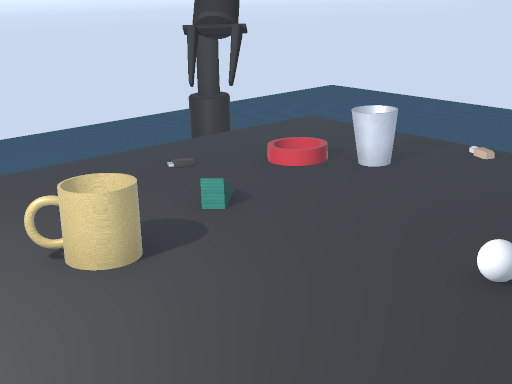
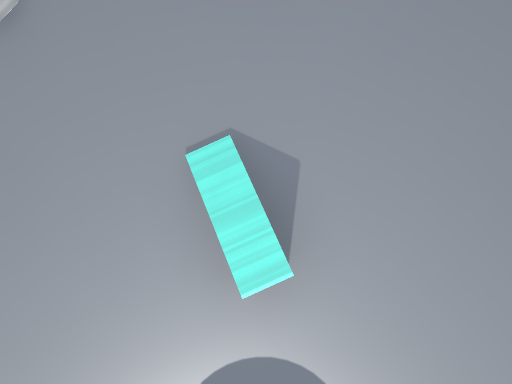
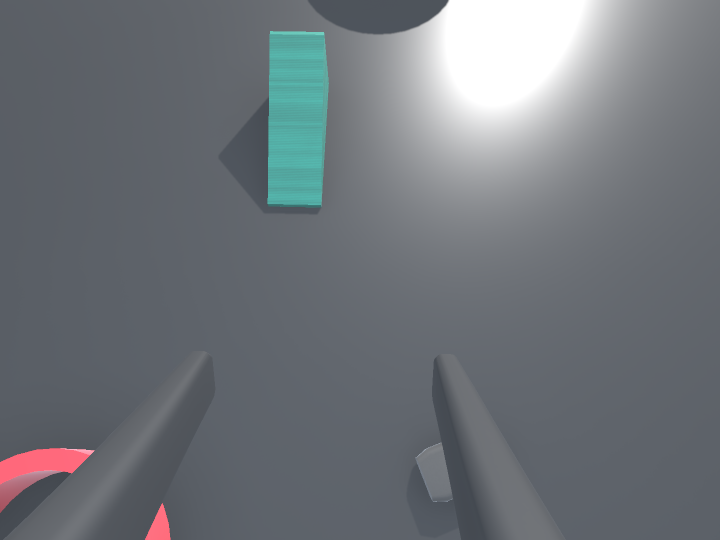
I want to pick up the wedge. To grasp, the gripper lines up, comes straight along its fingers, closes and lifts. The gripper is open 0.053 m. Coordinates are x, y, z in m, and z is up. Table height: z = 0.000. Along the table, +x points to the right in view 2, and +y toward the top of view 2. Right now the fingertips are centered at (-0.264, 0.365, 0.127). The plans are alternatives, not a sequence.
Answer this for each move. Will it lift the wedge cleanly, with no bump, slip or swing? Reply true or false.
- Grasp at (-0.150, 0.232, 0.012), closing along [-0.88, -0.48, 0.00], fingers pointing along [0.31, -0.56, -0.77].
false
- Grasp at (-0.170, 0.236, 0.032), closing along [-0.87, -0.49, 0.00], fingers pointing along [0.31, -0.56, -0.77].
false
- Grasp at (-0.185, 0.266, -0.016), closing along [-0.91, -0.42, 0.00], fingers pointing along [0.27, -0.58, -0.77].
false
